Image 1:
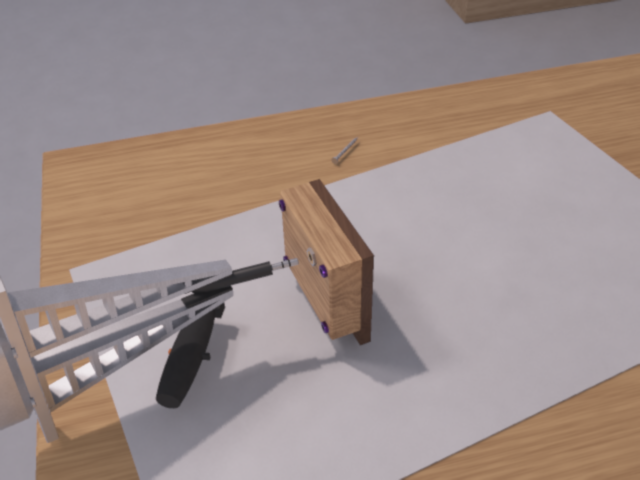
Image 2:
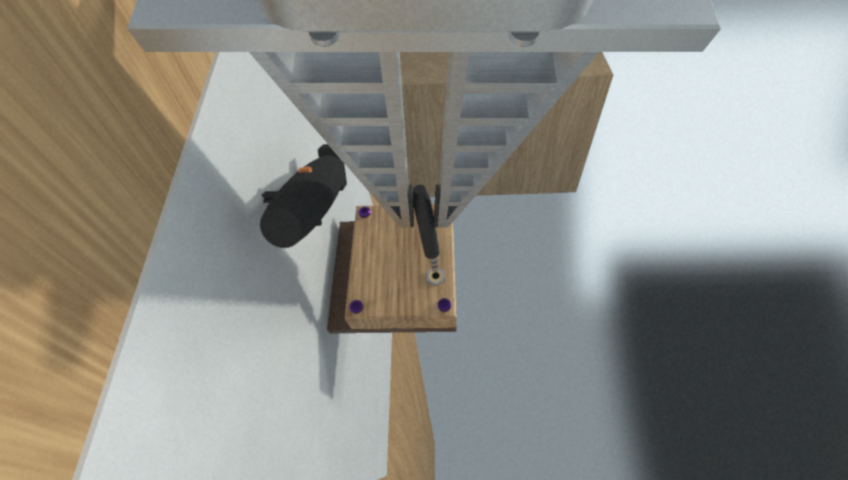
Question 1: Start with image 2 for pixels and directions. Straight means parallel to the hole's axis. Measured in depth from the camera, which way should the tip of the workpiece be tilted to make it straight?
Away from the camera
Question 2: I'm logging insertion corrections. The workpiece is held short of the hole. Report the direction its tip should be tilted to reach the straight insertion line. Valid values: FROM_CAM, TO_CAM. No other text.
FROM_CAM
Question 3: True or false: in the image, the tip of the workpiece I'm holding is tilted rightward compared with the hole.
True
